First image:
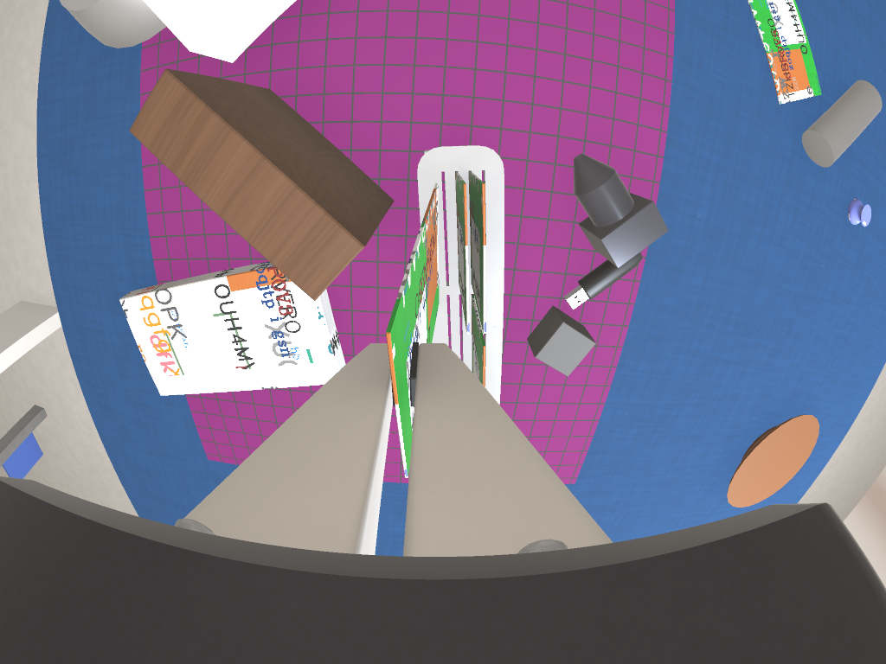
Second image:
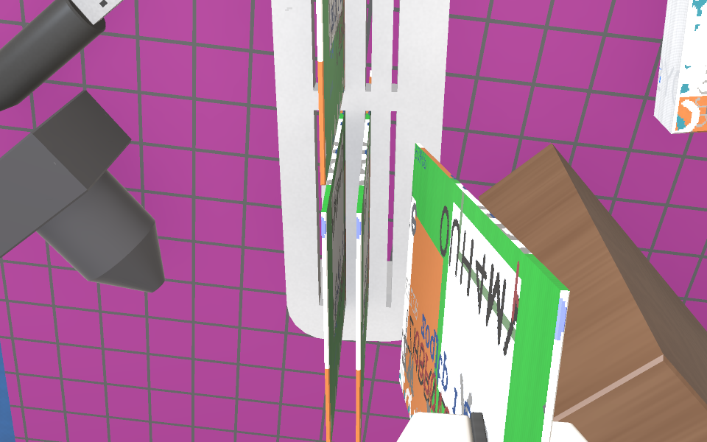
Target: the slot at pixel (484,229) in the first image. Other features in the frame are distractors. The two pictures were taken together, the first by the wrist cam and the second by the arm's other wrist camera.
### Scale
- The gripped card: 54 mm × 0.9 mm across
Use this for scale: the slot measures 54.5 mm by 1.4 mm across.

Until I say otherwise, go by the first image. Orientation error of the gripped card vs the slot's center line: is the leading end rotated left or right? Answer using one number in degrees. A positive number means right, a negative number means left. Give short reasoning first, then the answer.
Leading end at [437, 247]
50 mm back along its center line: [419, 325]
If it were straight, that would be at [438, 293]
The difference has a component of 19.1 px left
At about 3.44 px/mm, that's 19.1 / 3.44 = 5.6 mm
Its tail end leans asin(5.6 / 50) = 6° that way, so its leading end points right
Answer: +6
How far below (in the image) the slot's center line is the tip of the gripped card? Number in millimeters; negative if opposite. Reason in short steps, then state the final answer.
Leading end at [437, 247], slot at [484, 229]
Gap along the axis ≈ 25.2 mm
Pushed straight in, it lands at [437, 232]
Its miss has a component of 4.0 px down in the image
Scale that way ≈ 2.11 px/mm
Offset = 4.0 / 2.11 = 1.9 mm
Answer: +1.9
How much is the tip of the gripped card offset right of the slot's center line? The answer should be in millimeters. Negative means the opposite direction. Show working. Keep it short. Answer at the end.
Leading end at [437, 247], slot at [484, 229]
Gap along the axis ≈ 25.2 mm
Pushed straight in, it lands at [437, 232]
Its miss has a component of 47.2 px left
Scale that way ≈ 2.18 px/mm
Offset = 47.2 / 2.18 = 21.7 mm
Answer: -21.7
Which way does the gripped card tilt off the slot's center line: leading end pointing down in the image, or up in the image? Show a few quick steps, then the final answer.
Leading end at [437, 247]
50 mm back along its center line: [419, 325]
If it were straight, that would be at [438, 293]
The difference has a component of 34.4 px down in the image
At about 3.14 px/mm, that's 34.4 / 3.14 = 11.0 mm
Its tail end leans asin(11.0 / 50) = 13° that way, so its leading end points up in the image
Answer: up
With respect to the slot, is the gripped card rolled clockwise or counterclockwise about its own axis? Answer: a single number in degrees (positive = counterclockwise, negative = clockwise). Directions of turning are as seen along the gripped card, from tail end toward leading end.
-3
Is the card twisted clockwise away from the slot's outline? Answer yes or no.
Yes
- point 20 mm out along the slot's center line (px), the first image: [490, 239]
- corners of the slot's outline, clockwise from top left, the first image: [481, 172], [484, 172], [486, 282], [483, 282]
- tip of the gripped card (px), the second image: [408, 266]
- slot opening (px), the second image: [319, 214]
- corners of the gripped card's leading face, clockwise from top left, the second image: [414, 149], [418, 149], [403, 373], [399, 373]
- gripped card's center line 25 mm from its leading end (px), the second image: [428, 310]
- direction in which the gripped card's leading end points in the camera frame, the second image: [-0.08, -0.26, 0.96]
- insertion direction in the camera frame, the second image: [0.05, -0.46, 0.88]
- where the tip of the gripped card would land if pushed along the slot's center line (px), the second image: [406, 213]
